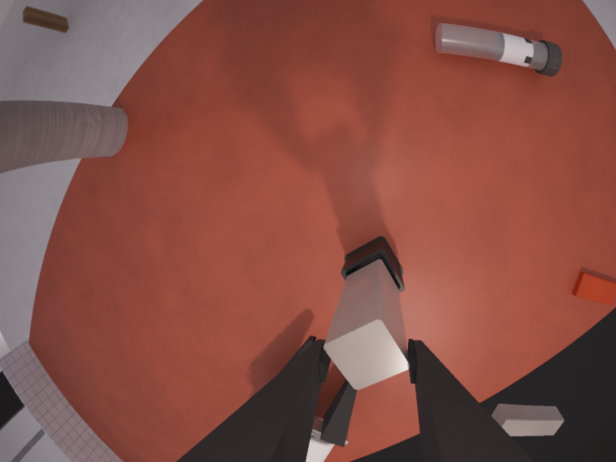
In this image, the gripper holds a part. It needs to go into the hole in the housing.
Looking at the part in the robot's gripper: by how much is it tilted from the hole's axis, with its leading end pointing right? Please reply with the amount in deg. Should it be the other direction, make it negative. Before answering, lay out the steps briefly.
Leading end at [372, 284]
50 mm back along its center line: [370, 311]
If it were straight, that would be at [370, 311]
The difference has a component of 0.1 px left
At about 1.57 px/mm, that's 0.1 / 1.57 = 0.1 mm
Its tail end leans asin(0.1 / 50) = 0° that way
Answer: 0
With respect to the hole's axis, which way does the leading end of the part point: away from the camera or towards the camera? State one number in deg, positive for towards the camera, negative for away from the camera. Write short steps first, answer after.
If it were straight, the part would be seen about 21° from end-on
It's seen about 20° from end-on
Its tail end leans 21 - 20 = 1° towards the camera, so its leading end points away from the camera
Answer: -1
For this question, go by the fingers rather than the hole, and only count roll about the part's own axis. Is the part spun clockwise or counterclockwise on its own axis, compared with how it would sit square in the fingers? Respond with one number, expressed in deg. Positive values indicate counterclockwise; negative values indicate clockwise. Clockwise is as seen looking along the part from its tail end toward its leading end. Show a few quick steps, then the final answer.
Across its leading end, its midline runs from [355, 293] to [390, 275]
Square in the fingers, that would run from [352, 284] to [393, 284]
So it's rolled about 29° counterclockwise
Answer: 29
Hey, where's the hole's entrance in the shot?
[372, 280]
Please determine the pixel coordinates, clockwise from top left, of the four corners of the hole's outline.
[345, 273], [380, 254], [400, 288], [365, 305]
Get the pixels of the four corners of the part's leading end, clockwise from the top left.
[345, 276], [380, 258], [400, 291], [365, 309]
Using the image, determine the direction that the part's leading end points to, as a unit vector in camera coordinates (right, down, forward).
[0.04, -0.31, 0.95]
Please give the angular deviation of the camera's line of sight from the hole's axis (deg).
20
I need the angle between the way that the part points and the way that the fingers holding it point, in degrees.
0
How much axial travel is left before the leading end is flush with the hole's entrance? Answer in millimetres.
4.7 mm
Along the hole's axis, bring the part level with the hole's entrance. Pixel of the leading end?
[373, 282]
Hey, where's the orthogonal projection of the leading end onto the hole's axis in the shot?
[372, 282]
